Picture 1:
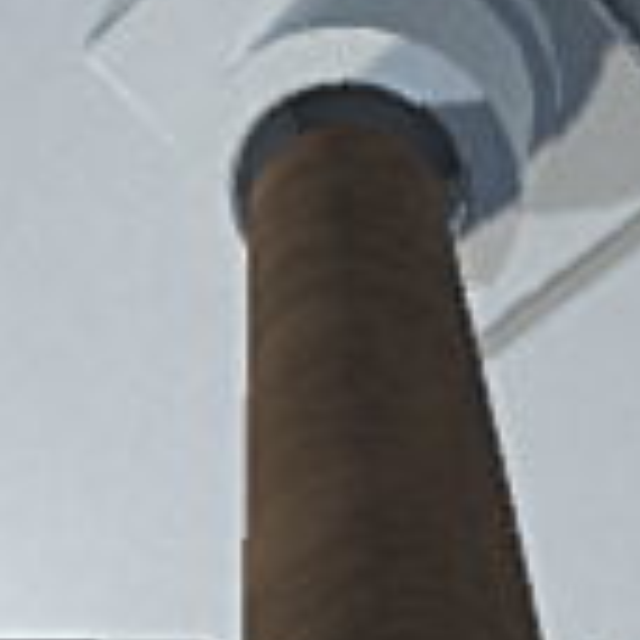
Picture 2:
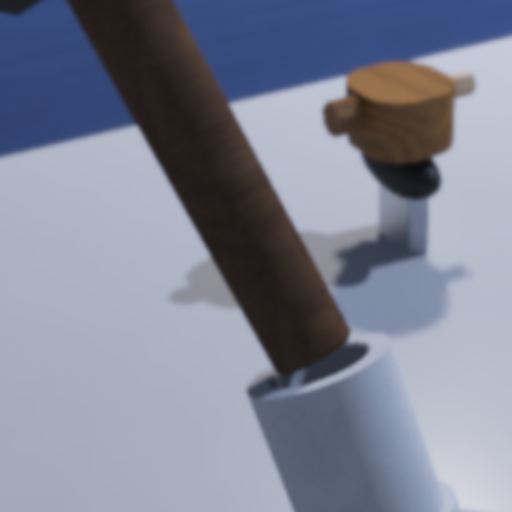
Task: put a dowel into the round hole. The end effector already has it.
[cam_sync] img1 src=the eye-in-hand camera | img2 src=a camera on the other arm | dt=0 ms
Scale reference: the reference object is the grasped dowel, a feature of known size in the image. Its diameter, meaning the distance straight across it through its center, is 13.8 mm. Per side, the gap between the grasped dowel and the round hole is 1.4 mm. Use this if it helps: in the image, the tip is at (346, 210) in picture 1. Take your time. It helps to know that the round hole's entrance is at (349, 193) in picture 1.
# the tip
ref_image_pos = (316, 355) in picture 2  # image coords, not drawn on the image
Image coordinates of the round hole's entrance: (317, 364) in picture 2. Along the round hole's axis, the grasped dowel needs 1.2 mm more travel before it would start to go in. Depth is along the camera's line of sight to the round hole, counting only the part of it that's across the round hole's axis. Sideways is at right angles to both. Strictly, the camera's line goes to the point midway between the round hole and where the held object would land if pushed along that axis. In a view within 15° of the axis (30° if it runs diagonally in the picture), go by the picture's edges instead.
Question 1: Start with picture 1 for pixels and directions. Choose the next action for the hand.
Tilt the dowel's back end 11° left, pivoting on its tip. Then guide it straight in.
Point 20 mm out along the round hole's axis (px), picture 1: (309, 280)
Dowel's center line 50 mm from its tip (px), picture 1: (386, 596)
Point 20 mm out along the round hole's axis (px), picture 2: (274, 246)
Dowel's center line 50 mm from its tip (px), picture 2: (155, 64)
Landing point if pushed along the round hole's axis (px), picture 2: (318, 362)
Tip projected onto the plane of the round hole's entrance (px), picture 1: (348, 205)

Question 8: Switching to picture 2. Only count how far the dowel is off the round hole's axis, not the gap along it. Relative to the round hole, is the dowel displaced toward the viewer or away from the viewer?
Away from the viewer

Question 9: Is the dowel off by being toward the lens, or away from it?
Away from the lens, 0.9 mm.
